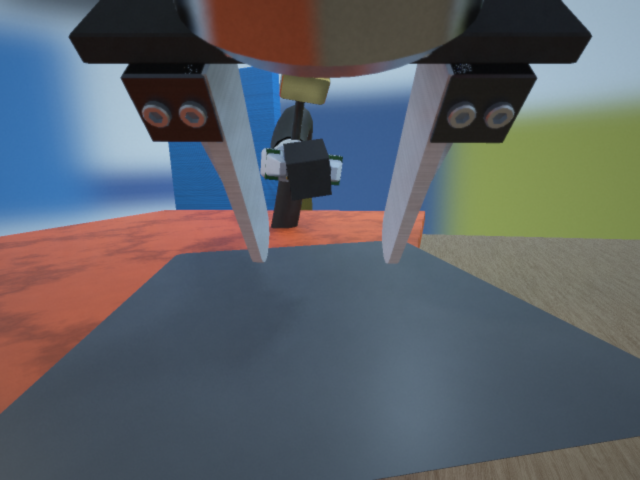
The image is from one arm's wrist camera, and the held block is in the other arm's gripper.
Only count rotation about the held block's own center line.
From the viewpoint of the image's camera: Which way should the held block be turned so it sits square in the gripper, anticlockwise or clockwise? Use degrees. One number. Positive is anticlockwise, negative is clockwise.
-15

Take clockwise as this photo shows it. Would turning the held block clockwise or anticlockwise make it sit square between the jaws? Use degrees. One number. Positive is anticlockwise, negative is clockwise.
-15

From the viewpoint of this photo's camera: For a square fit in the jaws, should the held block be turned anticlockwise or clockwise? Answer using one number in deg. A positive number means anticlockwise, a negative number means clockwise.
-15
